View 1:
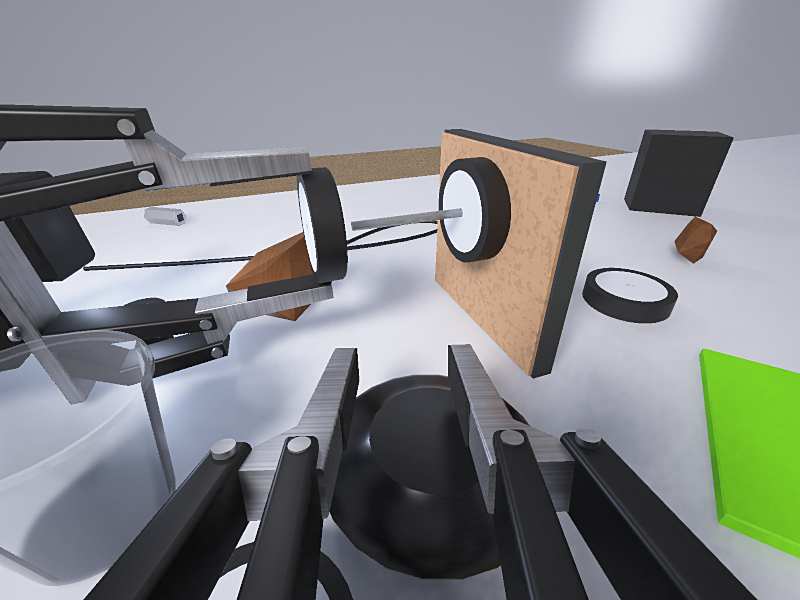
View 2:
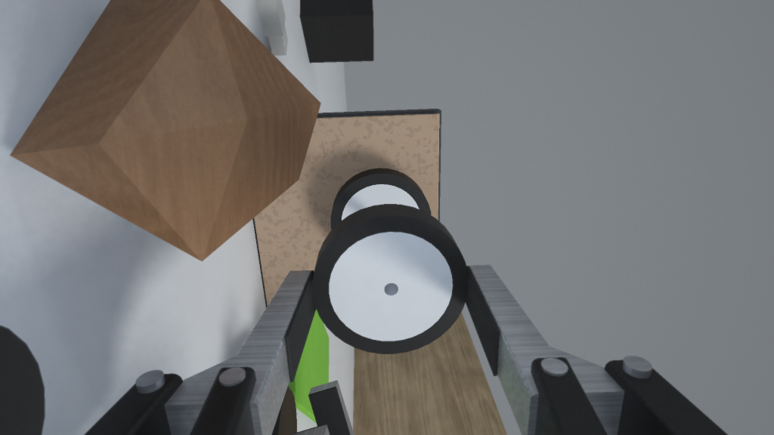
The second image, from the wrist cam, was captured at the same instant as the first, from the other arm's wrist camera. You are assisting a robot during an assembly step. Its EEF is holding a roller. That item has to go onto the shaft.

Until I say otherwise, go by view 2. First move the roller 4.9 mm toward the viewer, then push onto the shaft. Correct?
No. That move goes the wrong way. Shift the roller 4.9 mm away from the viewer. Then guide it straight on.
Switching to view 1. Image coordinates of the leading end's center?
(334, 224)
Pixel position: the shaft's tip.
(352, 226)
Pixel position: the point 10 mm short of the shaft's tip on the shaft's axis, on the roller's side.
(328, 229)
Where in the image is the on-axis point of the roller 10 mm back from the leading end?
(311, 227)
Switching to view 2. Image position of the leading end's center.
(388, 271)
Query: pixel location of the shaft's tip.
(388, 275)
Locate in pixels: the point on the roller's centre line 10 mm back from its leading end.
(390, 286)
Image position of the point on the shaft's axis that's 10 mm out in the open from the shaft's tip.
(390, 290)
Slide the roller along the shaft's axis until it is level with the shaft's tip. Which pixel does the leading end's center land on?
(387, 262)
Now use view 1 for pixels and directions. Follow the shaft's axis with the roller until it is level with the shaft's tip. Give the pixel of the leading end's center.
(349, 223)
